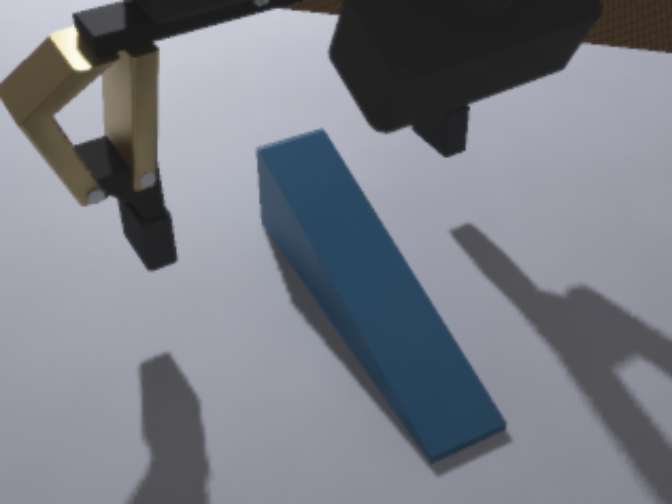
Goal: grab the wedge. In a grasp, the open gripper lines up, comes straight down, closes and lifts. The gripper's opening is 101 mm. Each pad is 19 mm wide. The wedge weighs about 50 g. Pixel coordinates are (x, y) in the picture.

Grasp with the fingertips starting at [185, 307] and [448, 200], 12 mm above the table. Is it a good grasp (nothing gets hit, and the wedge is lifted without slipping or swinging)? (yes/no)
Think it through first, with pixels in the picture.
Way in: clear.
The fingers overlap it by 16 mm from their tips.
Width at the pads: 25 mm
Once gripped, the pads press on it head-on.
Weight: about 50 g
Center of mass: [346, 258], 7 mm horizontally from the middle of where it's gripped
The pads can hold that.
Answer: yes
